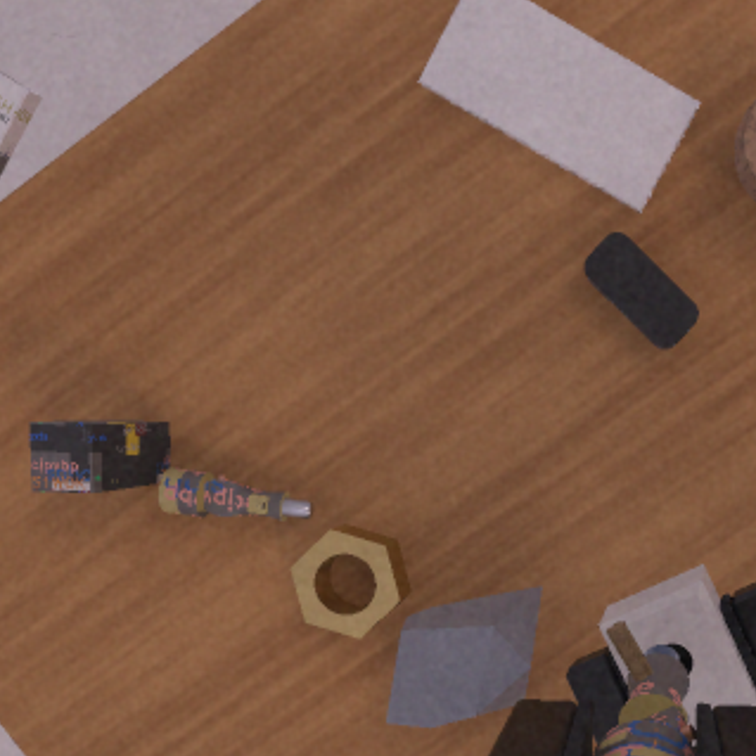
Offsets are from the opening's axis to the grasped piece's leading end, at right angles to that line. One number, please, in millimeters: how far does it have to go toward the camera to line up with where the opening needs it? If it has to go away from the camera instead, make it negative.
-1.7 mm
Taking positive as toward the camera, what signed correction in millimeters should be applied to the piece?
-1.7 mm
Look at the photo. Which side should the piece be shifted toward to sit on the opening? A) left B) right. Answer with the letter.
B
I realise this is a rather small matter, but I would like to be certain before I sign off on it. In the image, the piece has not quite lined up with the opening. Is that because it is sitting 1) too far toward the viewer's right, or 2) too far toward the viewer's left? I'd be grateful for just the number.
2
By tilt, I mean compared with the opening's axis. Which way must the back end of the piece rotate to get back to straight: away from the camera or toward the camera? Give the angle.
Toward the camera, 9°
